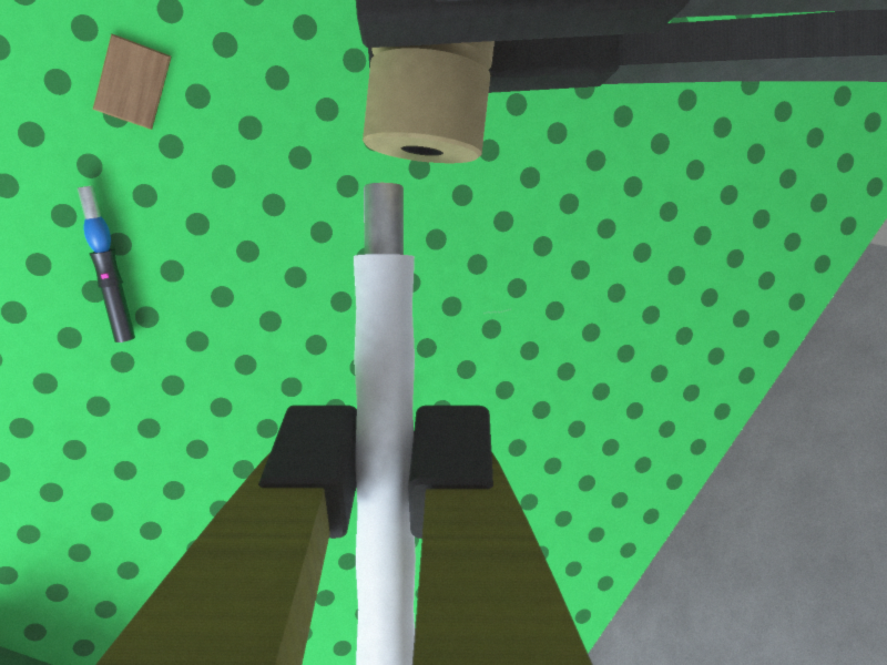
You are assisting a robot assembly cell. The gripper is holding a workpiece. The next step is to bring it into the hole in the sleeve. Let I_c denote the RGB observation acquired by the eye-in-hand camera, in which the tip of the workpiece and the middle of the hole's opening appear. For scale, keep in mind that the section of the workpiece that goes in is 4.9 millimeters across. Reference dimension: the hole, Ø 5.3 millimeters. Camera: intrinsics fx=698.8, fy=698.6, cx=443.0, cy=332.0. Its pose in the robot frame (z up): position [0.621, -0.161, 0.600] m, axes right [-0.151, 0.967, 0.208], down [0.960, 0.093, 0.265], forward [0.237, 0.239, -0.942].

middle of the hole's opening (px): (422, 150)
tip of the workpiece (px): (383, 185)
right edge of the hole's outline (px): (443, 153)
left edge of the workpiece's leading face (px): (363, 185)
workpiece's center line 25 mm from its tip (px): (384, 386)
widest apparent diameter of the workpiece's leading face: 40 px
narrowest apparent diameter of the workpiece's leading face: 7 px
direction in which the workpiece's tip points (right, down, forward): [0.00, -1.00, -0.04]
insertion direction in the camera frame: [0.11, -0.99, -0.05]
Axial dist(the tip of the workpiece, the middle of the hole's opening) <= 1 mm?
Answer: no
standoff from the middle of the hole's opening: 0.005 m
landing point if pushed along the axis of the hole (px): (387, 148)
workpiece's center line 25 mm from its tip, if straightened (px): (363, 385)
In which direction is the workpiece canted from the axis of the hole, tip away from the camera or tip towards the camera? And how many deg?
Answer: 1.4 deg away
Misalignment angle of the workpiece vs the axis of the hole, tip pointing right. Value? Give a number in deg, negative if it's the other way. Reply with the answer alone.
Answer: -6.3
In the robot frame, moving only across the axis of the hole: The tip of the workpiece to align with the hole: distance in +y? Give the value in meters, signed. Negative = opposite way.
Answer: 0.004
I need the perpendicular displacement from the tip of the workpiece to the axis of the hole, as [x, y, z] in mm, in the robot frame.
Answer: [-0.4, 4.0, 1.9]
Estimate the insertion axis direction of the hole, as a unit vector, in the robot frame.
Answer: [-0.98, 0.00, -0.19]
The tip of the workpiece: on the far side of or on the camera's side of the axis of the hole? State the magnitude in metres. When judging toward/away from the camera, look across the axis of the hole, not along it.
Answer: 0.001 m to the far side
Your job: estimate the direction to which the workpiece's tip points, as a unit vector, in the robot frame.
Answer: [-0.97, -0.10, -0.23]
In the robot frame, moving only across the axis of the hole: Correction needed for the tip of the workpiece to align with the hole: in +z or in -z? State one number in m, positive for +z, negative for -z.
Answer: 0.002
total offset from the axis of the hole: 0.004 m
